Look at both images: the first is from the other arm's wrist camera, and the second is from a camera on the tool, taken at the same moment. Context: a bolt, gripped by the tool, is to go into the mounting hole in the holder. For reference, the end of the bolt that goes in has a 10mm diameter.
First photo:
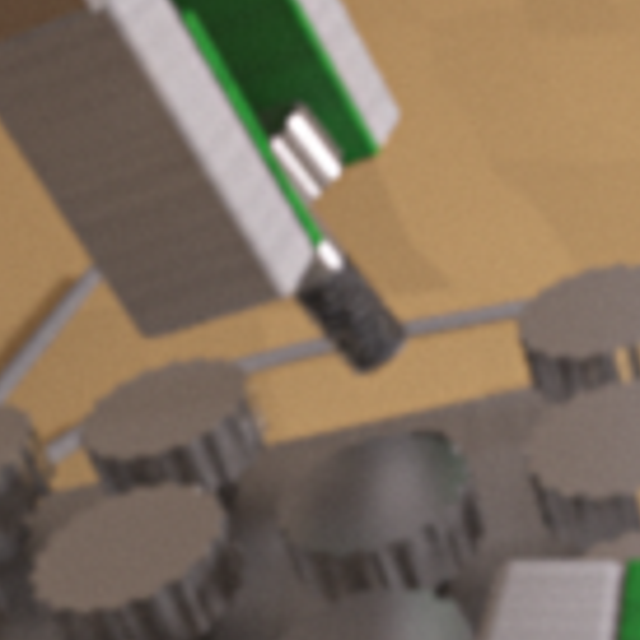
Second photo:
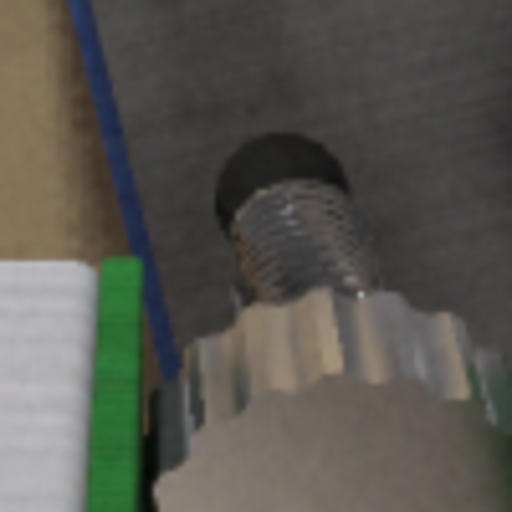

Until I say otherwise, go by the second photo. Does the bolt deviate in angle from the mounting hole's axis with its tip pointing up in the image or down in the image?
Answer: Up
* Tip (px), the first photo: [381, 353]
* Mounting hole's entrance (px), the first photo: [413, 452]
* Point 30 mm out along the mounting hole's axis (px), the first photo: [354, 274]
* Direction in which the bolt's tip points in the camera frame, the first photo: [0.51, 0.74, 0.43]
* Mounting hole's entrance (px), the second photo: [282, 199]
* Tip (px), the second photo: [298, 239]
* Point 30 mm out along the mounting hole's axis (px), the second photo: [313, 278]
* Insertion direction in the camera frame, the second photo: [0.01, -0.04, 1.00]
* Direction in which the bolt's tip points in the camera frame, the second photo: [-0.01, -0.38, 0.93]
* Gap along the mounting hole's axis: 17 mm
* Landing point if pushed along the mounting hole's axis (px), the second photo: [282, 198]
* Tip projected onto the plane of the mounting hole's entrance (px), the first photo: [414, 451]
